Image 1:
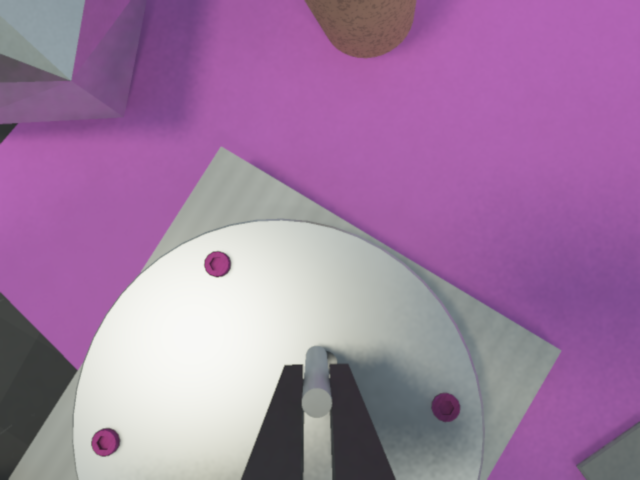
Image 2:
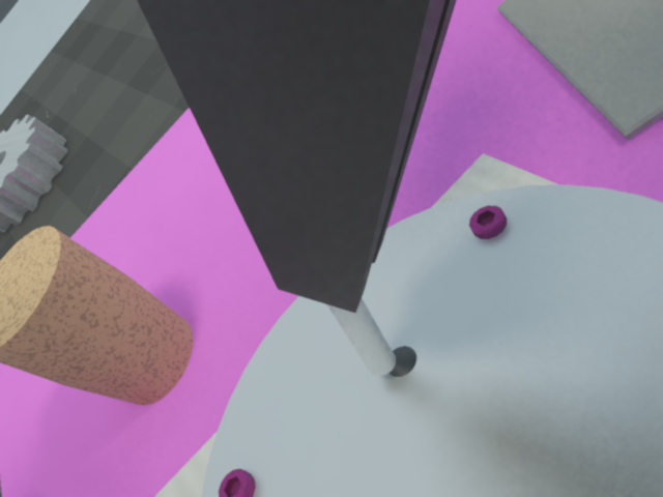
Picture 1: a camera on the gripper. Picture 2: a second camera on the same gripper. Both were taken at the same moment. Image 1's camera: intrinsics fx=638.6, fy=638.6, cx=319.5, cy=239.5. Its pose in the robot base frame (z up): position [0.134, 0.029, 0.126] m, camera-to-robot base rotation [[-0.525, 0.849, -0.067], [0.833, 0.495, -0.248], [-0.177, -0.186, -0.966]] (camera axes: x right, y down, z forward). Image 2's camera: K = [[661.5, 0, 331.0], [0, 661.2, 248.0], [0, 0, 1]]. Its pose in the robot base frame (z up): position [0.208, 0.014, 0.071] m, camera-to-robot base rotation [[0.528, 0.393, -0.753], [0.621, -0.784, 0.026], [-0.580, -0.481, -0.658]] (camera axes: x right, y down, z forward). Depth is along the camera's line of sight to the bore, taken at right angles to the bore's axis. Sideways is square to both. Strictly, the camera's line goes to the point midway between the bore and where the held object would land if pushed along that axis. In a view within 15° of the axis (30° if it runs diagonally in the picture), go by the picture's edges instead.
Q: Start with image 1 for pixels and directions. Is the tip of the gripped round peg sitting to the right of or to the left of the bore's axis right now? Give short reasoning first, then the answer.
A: Tip at (316, 356), bore at (324, 362)
Gap along the axis ≈ 2.5 mm
Pushed straight in, it lands at (317, 355)
Its miss has a component of 7.7 px to the left
Scale that way ≈ 4.8 px/mm
Offset = 7.7 / 4.8 = 1.6 mm
Answer: Left
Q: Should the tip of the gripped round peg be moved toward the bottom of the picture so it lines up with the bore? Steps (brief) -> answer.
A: Tip at (316, 356), bore at (324, 362)
Gap along the axis ≈ 2.5 mm
Pushed straight in, it lands at (317, 355)
Its miss has a component of 7.6 px toward the top of the picture
Scale that way ≈ 4.88 px/mm
Offset = 7.6 / 4.88 = 1.6 mm
Answer: Yes
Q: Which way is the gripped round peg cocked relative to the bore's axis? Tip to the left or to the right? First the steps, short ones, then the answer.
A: Tip at (316, 356)
30 mm back along its center line: (316, 391)
If it were straight, that would be at (302, 367)
The difference has a component of 13.9 px to the right
At about 6.33 px/mm, that's 13.9 / 6.33 = 2.2 mm
Its back end leans asin(2.2 / 30) = 4° that way, so its tip points to the left
Answer: Left
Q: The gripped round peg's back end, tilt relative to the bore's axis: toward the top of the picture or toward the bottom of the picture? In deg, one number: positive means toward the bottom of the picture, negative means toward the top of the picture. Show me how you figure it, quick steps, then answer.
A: Tip at (316, 356)
30 mm back along its center line: (316, 391)
If it were straight, that would be at (302, 367)
The difference has a component of 23.5 px toward the bottom of the picture
At about 6.47 px/mm, that's 23.5 / 6.47 = 3.6 mm
Its back end leans asin(3.6 / 30) = 7° that way, so its tip points toward the top of the picture
Answer: +7
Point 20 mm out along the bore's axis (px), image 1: (318, 371)
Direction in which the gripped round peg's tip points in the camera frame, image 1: [-0.01, 0.00, 1.00]
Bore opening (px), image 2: (401, 361)
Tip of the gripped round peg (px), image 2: (381, 362)
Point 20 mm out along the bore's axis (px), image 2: (334, 287)
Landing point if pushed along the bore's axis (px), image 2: (388, 370)
